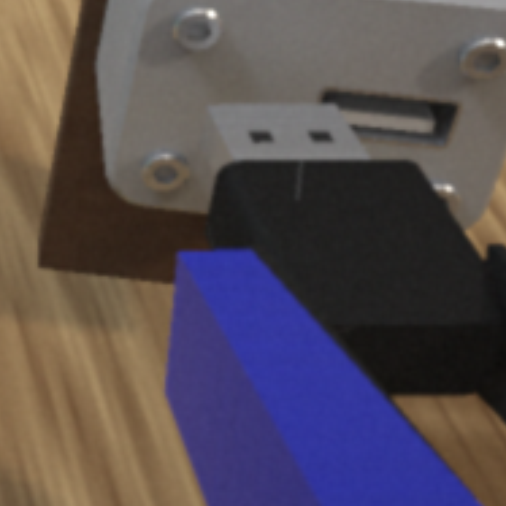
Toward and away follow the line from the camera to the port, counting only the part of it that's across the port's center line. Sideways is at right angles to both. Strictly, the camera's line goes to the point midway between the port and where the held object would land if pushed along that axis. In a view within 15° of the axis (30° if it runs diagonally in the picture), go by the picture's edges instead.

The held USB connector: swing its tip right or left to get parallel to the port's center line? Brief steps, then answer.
Tip at [266, 123]
30 mm back along its center line: [386, 335]
If it were straight, that would be at [320, 329]
The difference has a component of 60.1 px right
At about 13.91 px/mm, that's 60.1 / 13.91 = 4.3 mm
Its tail end leans asin(4.3 / 30) = 8° that way, so its tip points left
Answer: Right
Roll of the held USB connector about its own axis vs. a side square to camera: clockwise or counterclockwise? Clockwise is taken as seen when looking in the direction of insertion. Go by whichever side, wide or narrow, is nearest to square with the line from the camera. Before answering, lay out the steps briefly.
Across its tip, its midline runs from [201, 124] to [331, 123]
Square to the camera, that would run from [206, 153] to [328, 92]
So it's rolled about 33° clockwise
Answer: Clockwise
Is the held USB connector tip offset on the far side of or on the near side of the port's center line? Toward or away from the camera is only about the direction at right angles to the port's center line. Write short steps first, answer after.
Tip at [266, 123], port at [385, 118]
Gap along the axis ≈ 5.4 mm
Pushed straight in, it lands at [258, 94]
Its miss has a component of 57.9 px to the near side
Scale that way ≈ 8.9 px/mm
Offset = 57.9 / 8.9 = 6.5 mm
Answer: Near side
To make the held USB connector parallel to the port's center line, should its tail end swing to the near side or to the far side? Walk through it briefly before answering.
Tip at [266, 123]
30 mm back along its center line: [386, 335]
If it were straight, that would be at [320, 329]
The difference has a component of 24.4 px to the far side
At about 10.29 px/mm, that's 24.4 / 10.29 = 2.4 mm
Its tail end leans asin(2.4 / 30) = 5° that way, so its tip points to the near side
Answer: Near side
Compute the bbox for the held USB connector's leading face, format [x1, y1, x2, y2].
[198, 102, 336, 144]
